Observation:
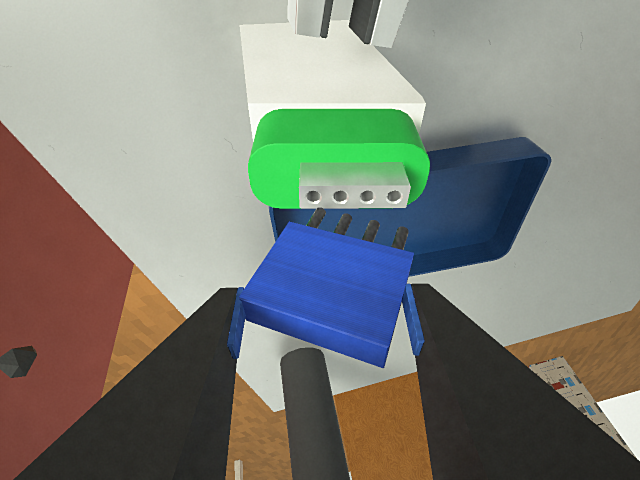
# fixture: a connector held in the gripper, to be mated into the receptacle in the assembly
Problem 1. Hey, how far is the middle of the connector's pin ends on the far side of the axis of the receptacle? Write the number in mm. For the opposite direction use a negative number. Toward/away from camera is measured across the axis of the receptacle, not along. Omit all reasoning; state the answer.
+2.0
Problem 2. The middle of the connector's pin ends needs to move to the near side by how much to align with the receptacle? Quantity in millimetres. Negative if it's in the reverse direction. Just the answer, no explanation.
+2.0
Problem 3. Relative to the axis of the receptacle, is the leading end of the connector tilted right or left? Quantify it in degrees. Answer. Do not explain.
right, 22°
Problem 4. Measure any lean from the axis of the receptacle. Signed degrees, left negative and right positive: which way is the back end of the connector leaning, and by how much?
-22°
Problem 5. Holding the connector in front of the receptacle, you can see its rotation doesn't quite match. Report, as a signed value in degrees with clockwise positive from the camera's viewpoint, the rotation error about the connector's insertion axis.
-2 degrees
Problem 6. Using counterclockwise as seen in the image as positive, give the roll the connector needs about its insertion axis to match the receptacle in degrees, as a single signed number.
-2
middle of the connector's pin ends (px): (360, 220)
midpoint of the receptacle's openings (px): (353, 197)
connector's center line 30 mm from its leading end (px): (322, 304)
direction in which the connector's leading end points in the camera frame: [0.36, -0.65, 0.67]
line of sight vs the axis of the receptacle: 39°
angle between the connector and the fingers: 22°
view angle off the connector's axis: 44°
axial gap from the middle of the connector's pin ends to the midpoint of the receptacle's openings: 8.5 mm
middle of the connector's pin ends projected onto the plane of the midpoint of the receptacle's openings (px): (357, 201)
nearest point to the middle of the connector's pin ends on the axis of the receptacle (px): (356, 216)
